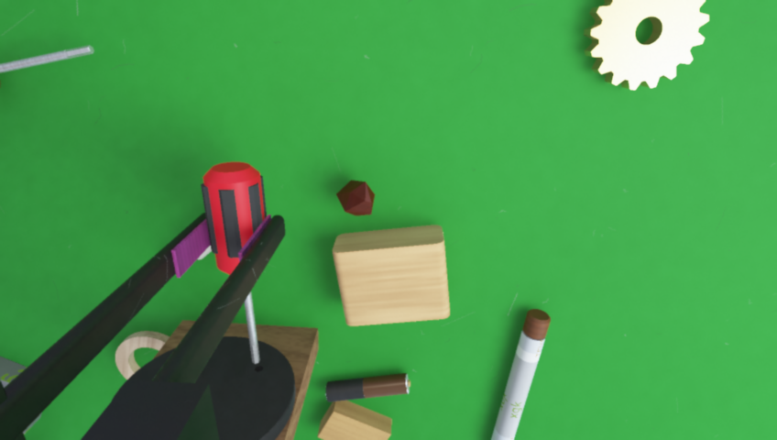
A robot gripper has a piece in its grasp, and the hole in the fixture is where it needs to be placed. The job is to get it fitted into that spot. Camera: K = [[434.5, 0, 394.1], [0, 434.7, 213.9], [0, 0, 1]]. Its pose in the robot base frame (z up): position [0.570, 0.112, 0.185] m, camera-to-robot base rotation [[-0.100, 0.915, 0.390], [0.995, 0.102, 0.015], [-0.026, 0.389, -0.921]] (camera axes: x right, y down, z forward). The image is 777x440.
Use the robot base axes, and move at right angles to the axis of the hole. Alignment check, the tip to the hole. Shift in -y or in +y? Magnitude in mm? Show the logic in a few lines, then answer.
Move right ≈ 0.9 mm, along [-0.04, 0.93, -0.36]
Move away from the camera ≈ -0.2 mm, along [0.02, -0.36, -0.93]
y: 0.9 × 0.93 + -0.2 × -0.36 = 0.9 mm
Final answer: 0.9 mm +y

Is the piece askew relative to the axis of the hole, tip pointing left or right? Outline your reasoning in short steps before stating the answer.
Tip at [256, 361]
50 mm back along its center line: [242, 259]
If it were straight, that would be at [246, 260]
The difference has a component of 3.8 px left
At about 2.74 px/mm, that's 3.8 / 2.74 = 1.4 mm
Its back end leans asin(1.4 / 50) = 2° that way, so its tip points right
Final answer: Right

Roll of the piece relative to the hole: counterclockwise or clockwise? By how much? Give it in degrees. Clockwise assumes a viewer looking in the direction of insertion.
Unclear from this view: probably between 14° clockwise and 33° counterclockwise. I'd look again from closer, or from another side.

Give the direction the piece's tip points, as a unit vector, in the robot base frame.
[1.00, 0.08, 0.00]

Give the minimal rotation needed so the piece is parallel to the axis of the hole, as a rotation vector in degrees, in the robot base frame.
[0, 0, -2]

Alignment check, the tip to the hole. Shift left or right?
Right

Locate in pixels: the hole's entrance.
[259, 368]

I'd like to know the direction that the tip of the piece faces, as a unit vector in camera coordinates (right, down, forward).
[-0.02, 0.92, 0.39]

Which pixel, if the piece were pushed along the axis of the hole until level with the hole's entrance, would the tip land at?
[256, 368]

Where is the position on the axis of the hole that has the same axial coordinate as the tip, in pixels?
[258, 361]
